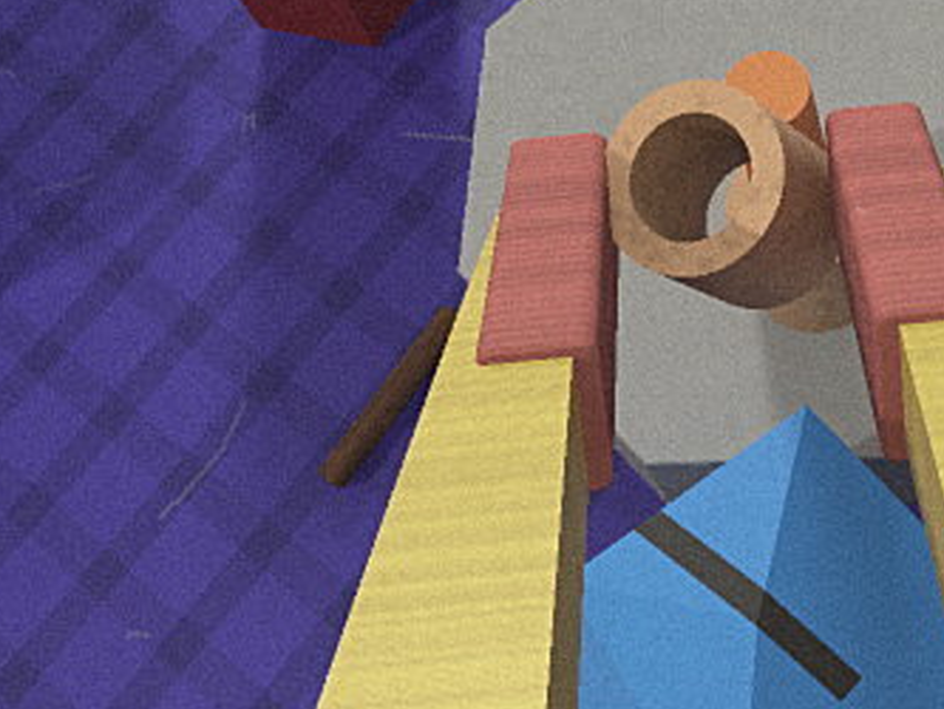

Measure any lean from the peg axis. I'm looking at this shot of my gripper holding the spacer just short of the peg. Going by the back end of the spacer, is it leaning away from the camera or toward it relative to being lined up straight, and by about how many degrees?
Toward the camera, 9°
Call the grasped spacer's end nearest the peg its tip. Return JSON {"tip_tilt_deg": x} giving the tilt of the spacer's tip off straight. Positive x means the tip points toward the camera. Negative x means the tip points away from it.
{"tip_tilt_deg": -9}
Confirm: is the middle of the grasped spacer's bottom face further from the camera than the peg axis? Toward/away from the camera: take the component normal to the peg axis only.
no
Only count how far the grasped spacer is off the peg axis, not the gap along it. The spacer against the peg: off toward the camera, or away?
toward the camera
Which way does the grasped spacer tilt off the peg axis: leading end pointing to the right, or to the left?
right
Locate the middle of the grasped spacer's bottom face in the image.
(762, 218)
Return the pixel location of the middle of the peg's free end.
(765, 89)
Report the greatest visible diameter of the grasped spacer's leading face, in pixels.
183
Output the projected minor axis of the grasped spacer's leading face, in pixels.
166
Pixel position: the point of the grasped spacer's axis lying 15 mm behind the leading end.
(710, 188)
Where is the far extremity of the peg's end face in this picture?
(754, 53)
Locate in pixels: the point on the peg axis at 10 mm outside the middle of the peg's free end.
(752, 45)
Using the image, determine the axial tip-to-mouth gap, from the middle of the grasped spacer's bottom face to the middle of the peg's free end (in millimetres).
5.5
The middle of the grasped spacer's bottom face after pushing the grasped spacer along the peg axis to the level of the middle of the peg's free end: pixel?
(769, 239)
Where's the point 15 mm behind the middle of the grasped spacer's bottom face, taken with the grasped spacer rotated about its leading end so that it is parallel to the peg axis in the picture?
(740, 153)
